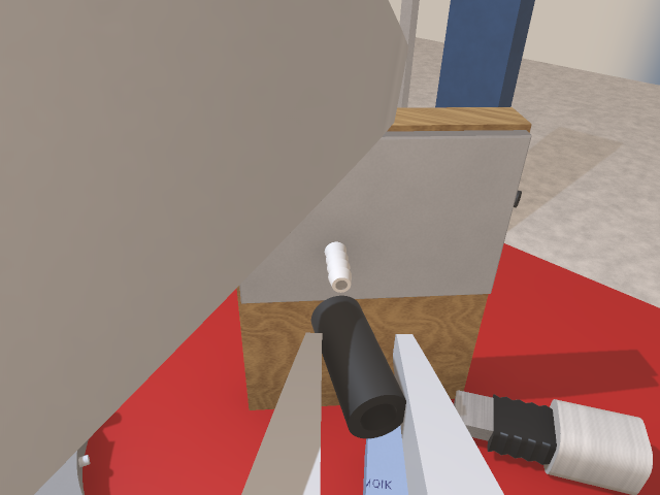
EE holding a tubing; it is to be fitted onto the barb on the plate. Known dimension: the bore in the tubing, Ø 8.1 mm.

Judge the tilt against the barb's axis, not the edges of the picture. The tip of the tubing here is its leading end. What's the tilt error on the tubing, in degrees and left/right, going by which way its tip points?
10° left
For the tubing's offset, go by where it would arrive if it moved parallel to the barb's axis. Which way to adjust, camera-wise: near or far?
Far.
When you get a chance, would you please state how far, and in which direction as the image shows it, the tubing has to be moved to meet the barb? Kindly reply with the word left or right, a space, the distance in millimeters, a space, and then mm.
right 3 mm
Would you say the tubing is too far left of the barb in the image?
Yes
